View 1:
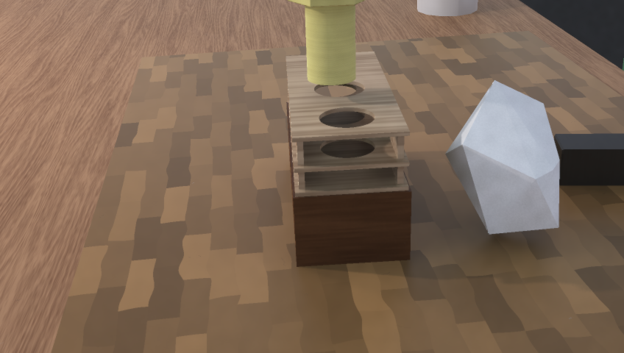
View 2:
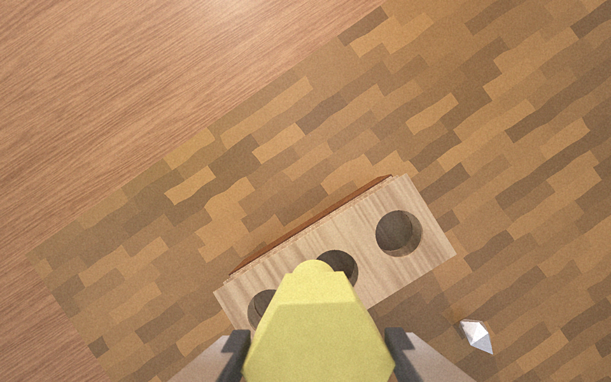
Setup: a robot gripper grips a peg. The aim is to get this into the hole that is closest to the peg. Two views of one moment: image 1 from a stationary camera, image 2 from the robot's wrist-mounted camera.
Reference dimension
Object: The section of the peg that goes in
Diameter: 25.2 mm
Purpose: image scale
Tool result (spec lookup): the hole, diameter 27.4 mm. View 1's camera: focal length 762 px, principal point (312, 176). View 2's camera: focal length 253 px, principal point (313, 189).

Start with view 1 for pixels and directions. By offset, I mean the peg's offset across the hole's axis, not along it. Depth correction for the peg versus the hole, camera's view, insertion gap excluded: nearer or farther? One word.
farther
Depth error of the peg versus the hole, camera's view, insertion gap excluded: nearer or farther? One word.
nearer
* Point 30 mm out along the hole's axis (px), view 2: (340, 295)
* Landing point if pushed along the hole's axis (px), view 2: (313, 277)
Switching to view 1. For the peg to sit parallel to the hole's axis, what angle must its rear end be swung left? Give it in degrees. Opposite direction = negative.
0
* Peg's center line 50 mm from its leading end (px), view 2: (316, 335)
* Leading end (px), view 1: (331, 78)
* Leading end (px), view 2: (313, 283)
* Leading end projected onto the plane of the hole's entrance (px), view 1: (332, 95)
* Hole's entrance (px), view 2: (335, 273)
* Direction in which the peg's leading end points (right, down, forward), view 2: [-0.02, 0.02, 1.00]
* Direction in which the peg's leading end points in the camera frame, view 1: [0.03, 0.91, 0.41]
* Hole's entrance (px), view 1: (339, 88)
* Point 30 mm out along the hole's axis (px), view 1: (338, 33)
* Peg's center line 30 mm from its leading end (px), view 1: (330, 20)
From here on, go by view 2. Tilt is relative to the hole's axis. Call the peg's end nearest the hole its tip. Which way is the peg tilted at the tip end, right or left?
Left
